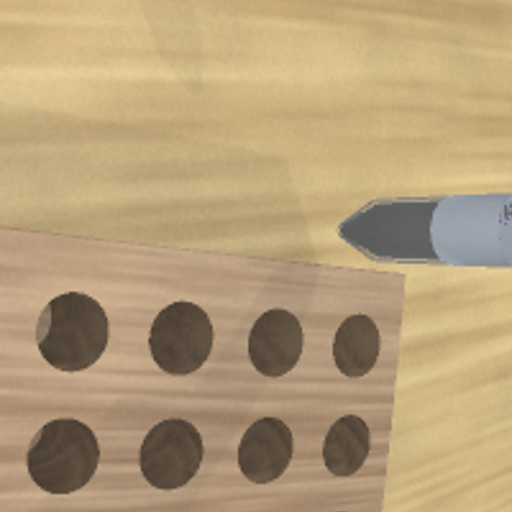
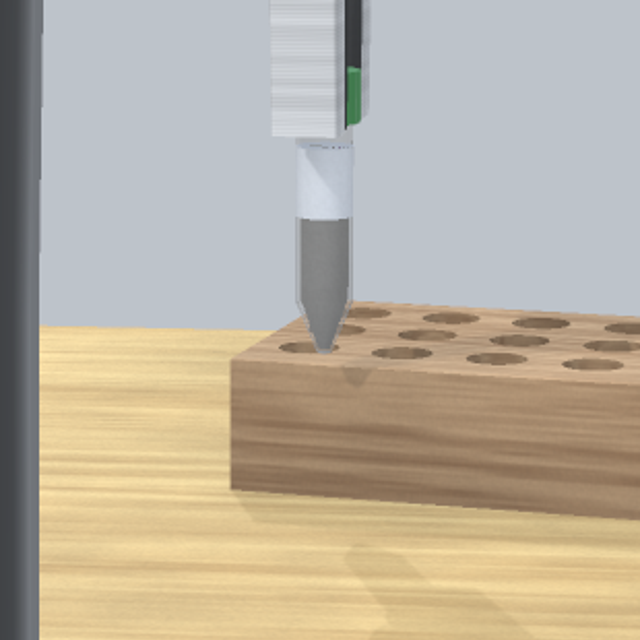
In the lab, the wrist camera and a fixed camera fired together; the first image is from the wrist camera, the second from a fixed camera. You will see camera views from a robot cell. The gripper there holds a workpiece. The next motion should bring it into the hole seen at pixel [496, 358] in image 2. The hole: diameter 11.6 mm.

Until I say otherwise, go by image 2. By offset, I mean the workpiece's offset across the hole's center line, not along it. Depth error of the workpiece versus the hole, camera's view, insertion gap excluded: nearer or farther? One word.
nearer
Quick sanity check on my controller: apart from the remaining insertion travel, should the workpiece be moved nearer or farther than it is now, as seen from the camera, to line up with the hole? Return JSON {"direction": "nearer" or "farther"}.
{"direction": "farther"}
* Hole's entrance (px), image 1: (181, 338)
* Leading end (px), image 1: (342, 230)
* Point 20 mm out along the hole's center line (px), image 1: (257, 353)
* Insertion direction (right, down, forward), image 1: [-0.58, 0.00, 0.81]
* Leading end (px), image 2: (324, 352)
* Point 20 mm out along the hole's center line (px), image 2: (498, 252)
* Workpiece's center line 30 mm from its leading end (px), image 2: (324, 189)
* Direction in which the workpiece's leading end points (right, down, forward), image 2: [0.00, 0.96, 0.27]
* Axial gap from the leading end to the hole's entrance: 3 mm
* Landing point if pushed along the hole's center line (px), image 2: (324, 370)
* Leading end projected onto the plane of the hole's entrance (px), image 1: (329, 230)
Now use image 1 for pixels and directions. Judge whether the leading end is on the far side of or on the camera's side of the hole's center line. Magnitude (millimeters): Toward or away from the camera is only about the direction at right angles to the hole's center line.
Far side, 28 mm
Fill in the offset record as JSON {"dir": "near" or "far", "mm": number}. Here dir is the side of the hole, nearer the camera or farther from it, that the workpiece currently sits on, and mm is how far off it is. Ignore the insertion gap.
{"dir": "far", "mm": 28}
